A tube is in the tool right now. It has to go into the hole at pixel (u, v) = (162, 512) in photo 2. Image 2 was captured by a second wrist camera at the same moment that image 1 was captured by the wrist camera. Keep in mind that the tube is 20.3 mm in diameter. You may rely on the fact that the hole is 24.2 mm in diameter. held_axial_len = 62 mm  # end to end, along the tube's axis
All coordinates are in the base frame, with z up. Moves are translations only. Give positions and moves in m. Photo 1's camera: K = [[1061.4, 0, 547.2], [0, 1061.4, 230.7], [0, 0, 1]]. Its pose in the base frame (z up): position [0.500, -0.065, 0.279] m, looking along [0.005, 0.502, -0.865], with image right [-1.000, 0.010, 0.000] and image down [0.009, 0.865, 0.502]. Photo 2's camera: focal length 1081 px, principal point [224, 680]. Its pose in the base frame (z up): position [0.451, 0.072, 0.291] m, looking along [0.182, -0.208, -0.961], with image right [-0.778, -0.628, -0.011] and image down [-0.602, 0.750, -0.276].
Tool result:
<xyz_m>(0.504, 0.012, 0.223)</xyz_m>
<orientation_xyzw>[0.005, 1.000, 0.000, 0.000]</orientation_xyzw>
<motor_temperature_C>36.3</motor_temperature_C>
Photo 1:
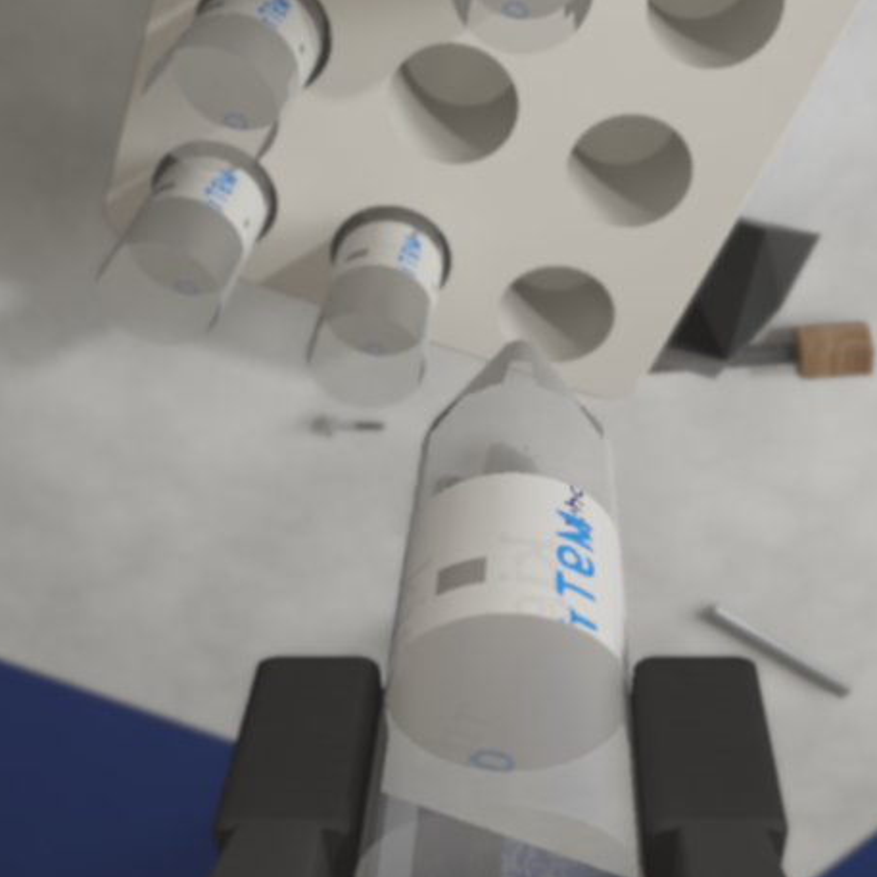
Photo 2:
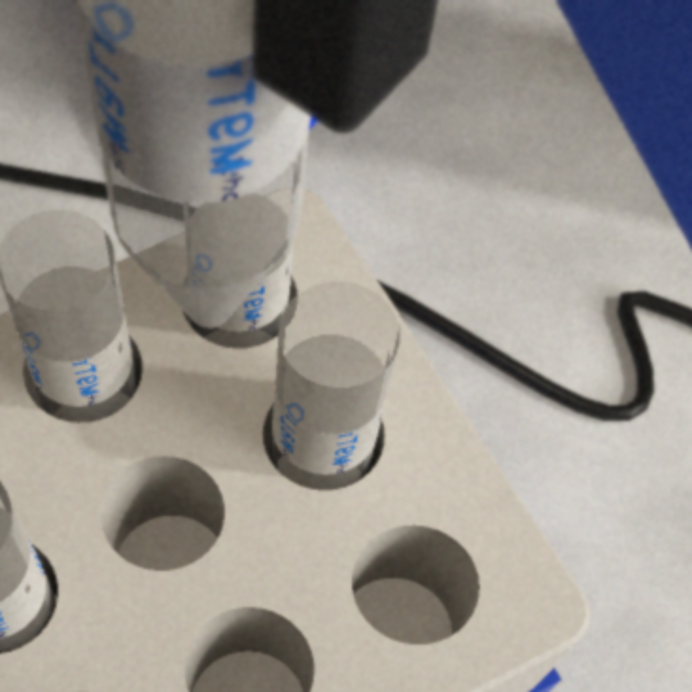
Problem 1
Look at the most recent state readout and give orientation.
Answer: [0.005, 1.000, 0.000, 0.000]
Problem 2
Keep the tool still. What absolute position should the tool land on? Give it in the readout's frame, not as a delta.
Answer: (0.504, 0.012, 0.223)
